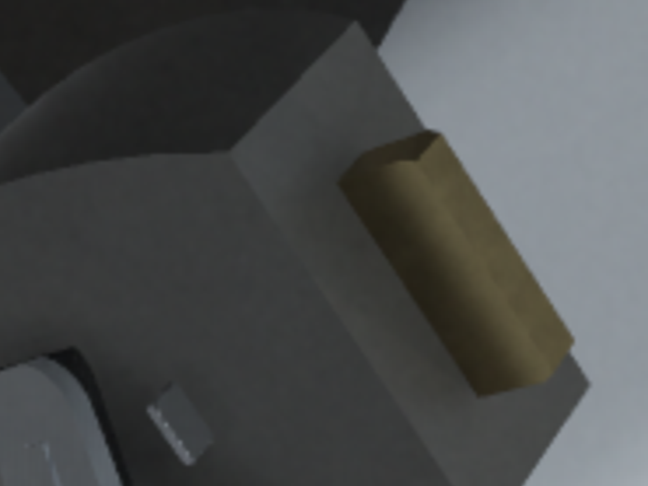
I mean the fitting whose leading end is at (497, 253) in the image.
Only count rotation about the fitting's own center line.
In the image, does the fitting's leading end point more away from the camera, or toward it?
toward
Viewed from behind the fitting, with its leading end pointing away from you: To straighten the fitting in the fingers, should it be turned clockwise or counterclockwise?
counterclockwise
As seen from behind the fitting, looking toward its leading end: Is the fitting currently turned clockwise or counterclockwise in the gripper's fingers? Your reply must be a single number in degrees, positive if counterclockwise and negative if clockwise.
-20.0
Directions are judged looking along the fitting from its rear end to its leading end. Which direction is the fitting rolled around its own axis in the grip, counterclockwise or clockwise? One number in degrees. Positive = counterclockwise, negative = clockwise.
-20.0
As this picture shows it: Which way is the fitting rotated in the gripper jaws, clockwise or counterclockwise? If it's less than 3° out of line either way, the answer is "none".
counterclockwise
